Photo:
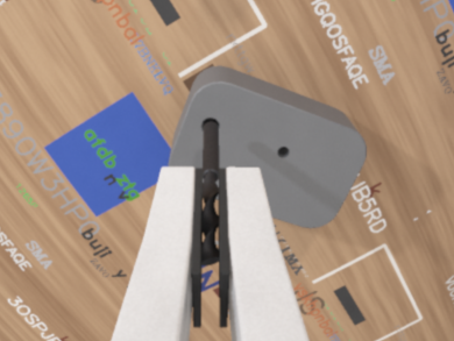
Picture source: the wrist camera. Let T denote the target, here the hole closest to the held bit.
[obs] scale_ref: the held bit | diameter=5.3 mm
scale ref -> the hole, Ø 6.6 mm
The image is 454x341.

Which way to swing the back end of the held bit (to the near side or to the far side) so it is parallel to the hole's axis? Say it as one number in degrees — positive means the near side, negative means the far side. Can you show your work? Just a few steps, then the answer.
If it were straight, the held bit would be seen about 20° from end-on
It's seen about 32° from end-on
Its back end leans 32 - 20 = 12° to the far side, so its leading end points to the near side
Answer: 12
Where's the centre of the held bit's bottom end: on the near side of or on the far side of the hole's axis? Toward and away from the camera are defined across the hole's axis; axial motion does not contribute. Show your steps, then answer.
Leading end at (211, 127), hole at (210, 126)
Gap along the axis ≈ 8.4 mm
Pushed straight in, it lands at (211, 119)
Its miss has a component of 7.0 px to the near side
Scale that way ≈ 2.59 px/mm
Offset = 7.0 / 2.59 = 2.7 mm
Answer: near side
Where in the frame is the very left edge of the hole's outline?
(201, 126)
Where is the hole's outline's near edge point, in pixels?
(210, 118)
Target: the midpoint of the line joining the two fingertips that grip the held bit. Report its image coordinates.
(210, 196)
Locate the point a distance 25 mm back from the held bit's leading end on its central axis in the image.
(210, 170)
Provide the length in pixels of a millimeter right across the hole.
2.7
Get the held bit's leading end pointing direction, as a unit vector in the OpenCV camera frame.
[-0.02, -0.53, 0.85]
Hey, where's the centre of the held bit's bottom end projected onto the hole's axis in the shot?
(210, 134)
